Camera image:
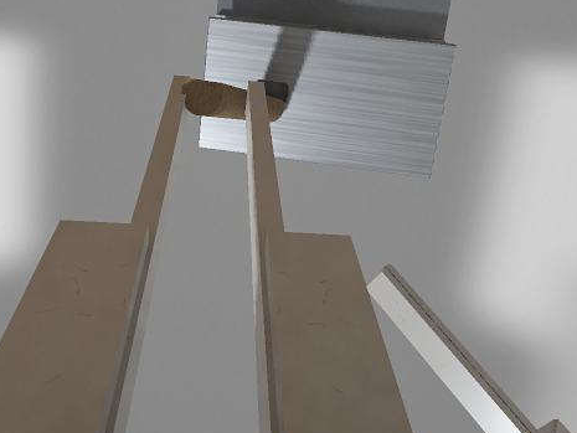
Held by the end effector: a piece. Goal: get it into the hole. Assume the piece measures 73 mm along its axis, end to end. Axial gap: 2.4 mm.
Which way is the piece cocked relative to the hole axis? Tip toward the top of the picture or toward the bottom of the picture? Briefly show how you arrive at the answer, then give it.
Tip at (269, 107)
50 mm back along its center line: (229, 98)
If it were straight, that would be at (257, 143)
The difference has a component of 41.4 px toward the top of the picture
At about 2.85 px/mm, that's 41.4 / 2.85 = 14.5 mm
Its back end leans asin(14.5 / 50) = 17° that way, so its tip points toward the bottom of the picture
=> Down

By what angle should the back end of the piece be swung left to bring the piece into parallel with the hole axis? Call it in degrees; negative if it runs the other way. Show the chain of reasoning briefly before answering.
Tip at (269, 107)
50 mm back along its center line: (229, 98)
If it were straight, that would be at (257, 143)
The difference has a component of 29.7 px left
At about 2.94 px/mm, that's 29.7 / 2.94 = 10.1 mm
Its back end leans asin(10.1 / 50) = 12° that way, so its tip points right
=> -12

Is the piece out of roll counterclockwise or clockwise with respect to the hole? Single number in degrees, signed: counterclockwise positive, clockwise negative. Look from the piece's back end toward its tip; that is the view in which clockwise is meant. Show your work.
Across its tip, its midline runs from (267, 119) to (270, 95)
Matched to the hole, that would run from (267, 119) to (270, 95)
So it's rolled about 0°
=> 0

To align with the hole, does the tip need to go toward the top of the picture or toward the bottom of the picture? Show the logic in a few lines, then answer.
Tip at (269, 107), hole at (271, 92)
Gap along the axis ≈ 2.4 mm
Pushed straight in, it lands at (269, 105)
Its miss has a component of 13.7 px toward the bottom of the picture
Scale that way ≈ 2.22 px/mm
Offset = 13.7 / 2.22 = 6.2 mm
=> Up
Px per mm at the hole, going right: 2.3
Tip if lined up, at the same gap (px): (270, 93)
